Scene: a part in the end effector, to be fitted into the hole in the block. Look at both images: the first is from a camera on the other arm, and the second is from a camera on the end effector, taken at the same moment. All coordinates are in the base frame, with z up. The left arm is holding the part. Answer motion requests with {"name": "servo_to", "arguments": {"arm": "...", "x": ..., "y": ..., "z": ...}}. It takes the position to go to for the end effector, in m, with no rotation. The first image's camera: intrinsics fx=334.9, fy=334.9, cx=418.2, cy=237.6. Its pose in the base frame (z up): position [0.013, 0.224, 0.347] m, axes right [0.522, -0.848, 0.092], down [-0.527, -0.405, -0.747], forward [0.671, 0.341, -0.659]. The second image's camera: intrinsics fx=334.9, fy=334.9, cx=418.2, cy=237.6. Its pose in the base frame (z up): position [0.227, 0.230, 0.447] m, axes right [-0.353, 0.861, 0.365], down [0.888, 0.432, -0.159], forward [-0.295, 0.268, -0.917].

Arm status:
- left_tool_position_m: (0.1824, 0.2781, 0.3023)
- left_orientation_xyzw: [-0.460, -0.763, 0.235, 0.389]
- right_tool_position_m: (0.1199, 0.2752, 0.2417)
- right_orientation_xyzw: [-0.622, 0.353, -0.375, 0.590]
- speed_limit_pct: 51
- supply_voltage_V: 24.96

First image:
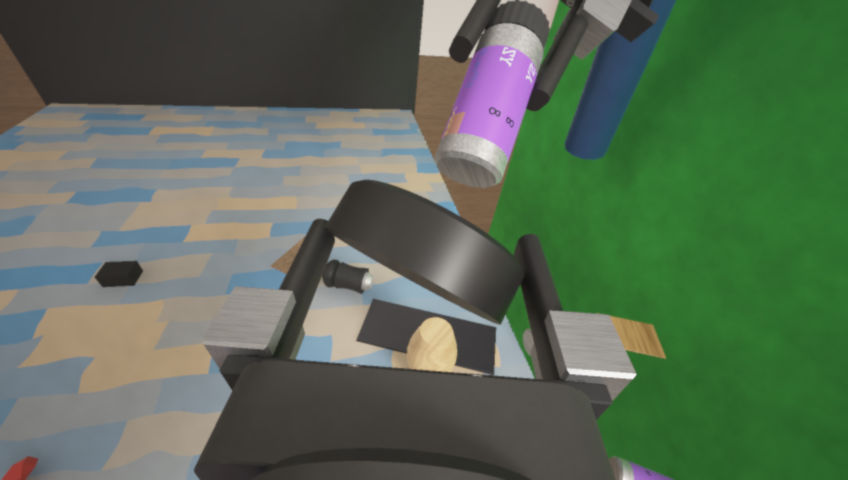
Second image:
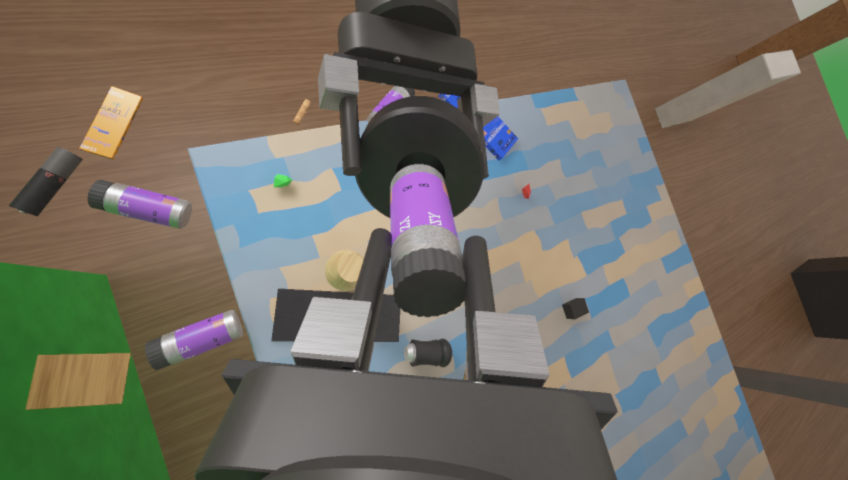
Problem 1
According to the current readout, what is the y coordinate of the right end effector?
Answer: 0.2752 m
